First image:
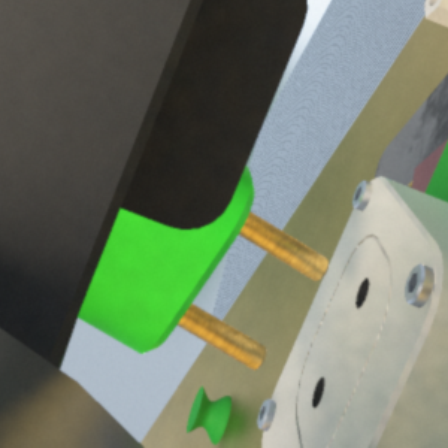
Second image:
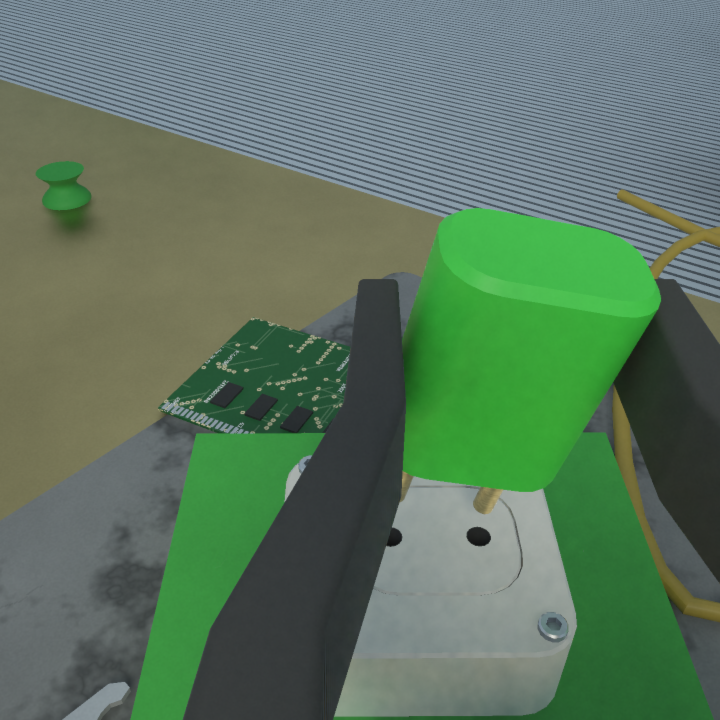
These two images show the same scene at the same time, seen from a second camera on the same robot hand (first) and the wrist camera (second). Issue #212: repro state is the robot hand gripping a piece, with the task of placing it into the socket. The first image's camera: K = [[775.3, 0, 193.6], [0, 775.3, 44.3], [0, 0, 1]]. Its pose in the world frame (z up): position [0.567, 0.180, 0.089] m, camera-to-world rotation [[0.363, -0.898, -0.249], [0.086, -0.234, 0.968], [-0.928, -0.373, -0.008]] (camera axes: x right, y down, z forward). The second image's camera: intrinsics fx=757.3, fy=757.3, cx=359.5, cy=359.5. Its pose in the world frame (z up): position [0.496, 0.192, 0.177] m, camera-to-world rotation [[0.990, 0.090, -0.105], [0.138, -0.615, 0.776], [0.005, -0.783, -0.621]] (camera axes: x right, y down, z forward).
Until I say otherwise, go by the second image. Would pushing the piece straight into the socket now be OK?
No. Tilt the piece's tail end 12 degrees left and 3 degrees farther from the camera, pivoting on its tip. Move the piece 2 mm closer to the camera. Then push it straight in.
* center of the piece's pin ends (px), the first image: (291, 315)
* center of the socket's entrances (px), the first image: (340, 343)
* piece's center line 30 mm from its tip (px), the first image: (144, 226)
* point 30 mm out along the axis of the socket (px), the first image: (175, 277)
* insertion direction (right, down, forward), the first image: [0.93, 0.37, 0.01]
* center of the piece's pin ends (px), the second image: (438, 501)
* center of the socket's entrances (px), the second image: (434, 536)
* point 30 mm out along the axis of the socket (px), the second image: (444, 435)
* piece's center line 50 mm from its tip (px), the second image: (520, 324)
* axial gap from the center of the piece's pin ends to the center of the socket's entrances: 9 mm
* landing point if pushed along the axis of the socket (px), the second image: (435, 528)
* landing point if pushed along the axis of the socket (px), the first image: (339, 334)
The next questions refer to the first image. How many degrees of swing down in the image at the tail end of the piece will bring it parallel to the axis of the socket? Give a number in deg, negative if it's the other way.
8
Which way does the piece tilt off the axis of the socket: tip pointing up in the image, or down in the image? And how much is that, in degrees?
down, 8 degrees
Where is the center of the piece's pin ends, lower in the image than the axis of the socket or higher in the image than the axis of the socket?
higher
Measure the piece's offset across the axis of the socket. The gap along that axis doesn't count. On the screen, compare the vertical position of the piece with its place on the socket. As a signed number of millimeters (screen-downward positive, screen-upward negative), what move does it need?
+1 mm
